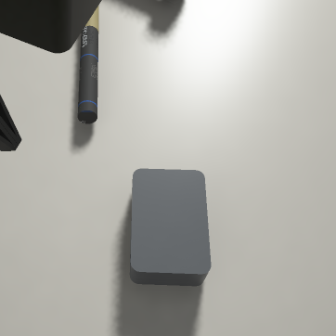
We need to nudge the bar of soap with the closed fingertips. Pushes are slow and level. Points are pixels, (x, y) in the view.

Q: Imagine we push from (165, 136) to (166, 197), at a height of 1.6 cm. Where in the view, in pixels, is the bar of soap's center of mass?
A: (167, 225)

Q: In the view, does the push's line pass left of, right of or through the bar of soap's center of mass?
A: Through it

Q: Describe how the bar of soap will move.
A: It slides along with almost no turn.
